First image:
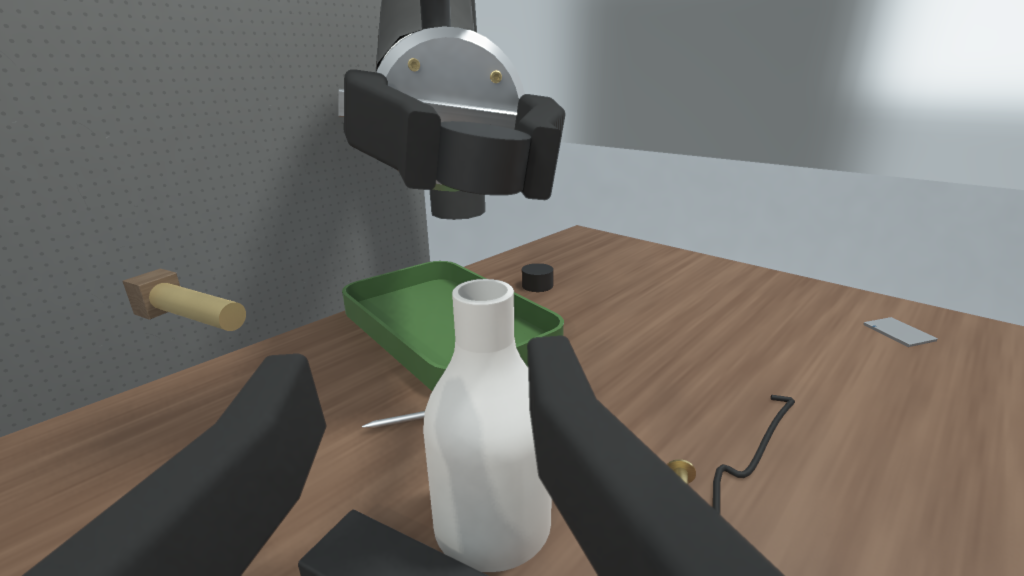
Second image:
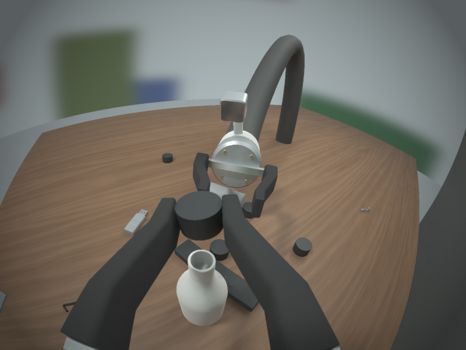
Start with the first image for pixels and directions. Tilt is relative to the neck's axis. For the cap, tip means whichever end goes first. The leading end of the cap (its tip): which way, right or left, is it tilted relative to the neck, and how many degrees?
Left, 9°
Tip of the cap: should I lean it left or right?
Right.
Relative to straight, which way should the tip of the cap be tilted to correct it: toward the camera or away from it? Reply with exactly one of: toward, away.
toward
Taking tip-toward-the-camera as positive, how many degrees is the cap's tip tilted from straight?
-2 degrees
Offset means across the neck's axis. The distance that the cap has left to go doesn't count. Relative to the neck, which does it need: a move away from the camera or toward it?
away
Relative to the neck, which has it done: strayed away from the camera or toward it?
toward
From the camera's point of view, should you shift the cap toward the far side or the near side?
The far side
